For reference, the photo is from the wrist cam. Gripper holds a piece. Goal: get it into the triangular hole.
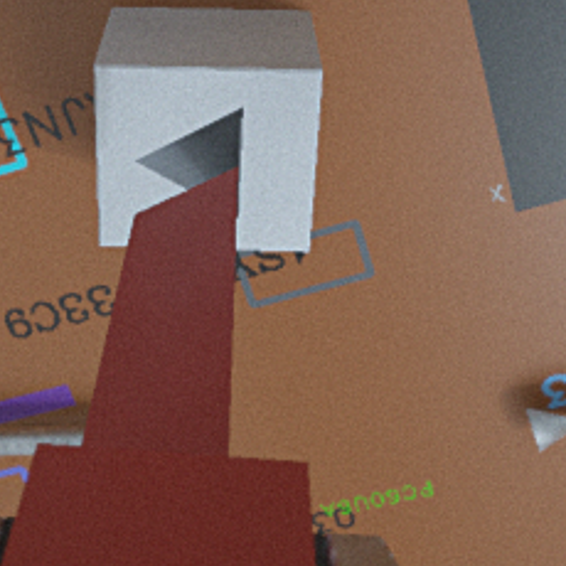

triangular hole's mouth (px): (205, 162)
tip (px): (201, 218)
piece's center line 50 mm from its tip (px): (177, 450)
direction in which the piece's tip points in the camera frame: [0.07, -0.43, 0.90]
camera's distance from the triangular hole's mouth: 17.1 cm
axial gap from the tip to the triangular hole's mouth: 25.6 mm
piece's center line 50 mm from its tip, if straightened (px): (188, 469)
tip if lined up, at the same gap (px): (201, 243)
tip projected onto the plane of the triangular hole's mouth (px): (205, 140)
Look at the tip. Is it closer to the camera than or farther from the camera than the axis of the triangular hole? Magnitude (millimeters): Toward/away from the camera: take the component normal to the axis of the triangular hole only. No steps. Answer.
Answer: closer, 3.8 mm
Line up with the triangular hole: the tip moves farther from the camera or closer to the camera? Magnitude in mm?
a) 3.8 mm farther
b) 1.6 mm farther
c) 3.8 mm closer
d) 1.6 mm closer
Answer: a
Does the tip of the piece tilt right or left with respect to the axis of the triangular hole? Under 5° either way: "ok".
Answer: ok
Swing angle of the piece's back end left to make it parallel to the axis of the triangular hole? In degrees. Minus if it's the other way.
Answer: -1
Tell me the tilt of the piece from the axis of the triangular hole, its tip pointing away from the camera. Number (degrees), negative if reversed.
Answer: 2
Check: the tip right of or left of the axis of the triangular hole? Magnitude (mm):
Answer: left, 0.2 mm
